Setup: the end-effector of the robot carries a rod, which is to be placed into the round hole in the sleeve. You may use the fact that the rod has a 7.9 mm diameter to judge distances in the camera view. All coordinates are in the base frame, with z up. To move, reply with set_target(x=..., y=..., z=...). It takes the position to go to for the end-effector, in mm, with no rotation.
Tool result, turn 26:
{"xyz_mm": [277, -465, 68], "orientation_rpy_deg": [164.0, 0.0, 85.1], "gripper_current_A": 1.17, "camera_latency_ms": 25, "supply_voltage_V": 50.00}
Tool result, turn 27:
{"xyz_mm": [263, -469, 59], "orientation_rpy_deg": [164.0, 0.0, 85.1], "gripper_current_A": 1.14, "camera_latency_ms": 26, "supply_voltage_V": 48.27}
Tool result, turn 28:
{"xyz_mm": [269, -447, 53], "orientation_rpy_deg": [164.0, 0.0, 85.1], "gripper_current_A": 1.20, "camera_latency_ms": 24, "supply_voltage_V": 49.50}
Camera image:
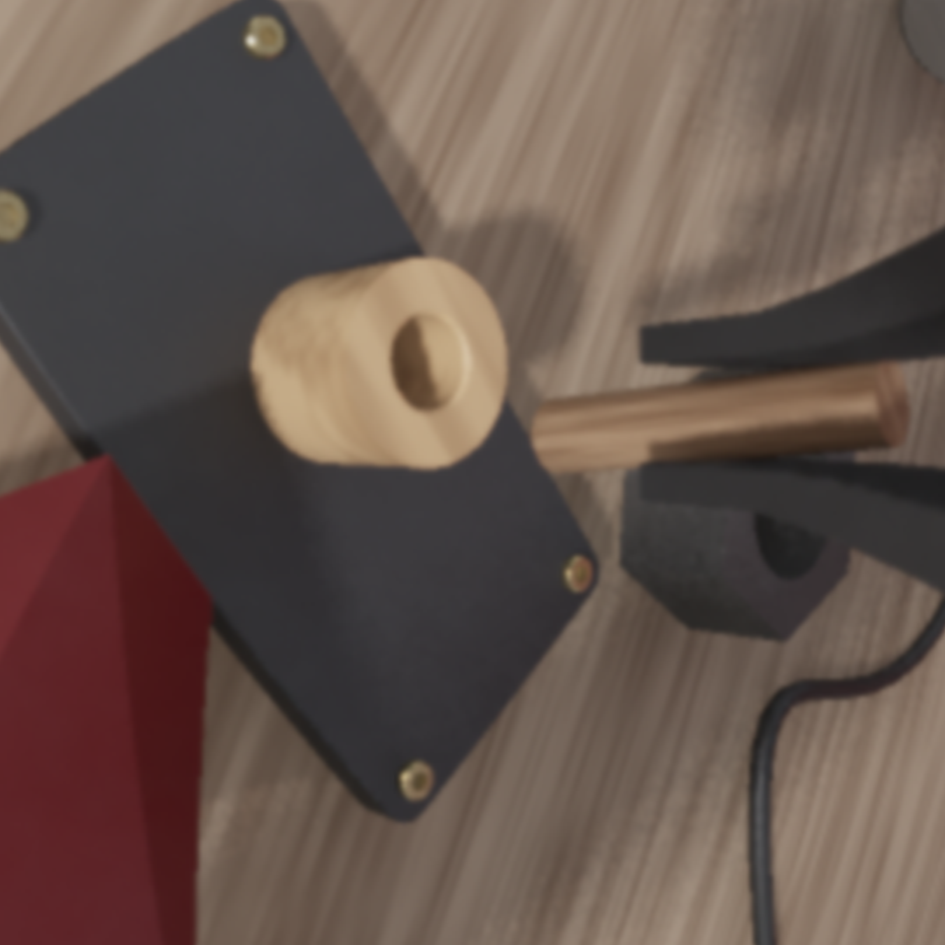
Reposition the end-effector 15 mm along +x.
set_target(x=284, y=-447, z=53)
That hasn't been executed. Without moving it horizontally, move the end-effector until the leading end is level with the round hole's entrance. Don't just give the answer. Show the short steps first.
Now at [269, -447, 53]
Move by [0, 0, -11]
x: 269 + 0 = 269
y: -447 + 0 = -447
z: 53 - 11 = 42
Answer: set_target(x=269, y=-447, z=42)
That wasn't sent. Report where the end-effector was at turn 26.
[277, -465, 68]
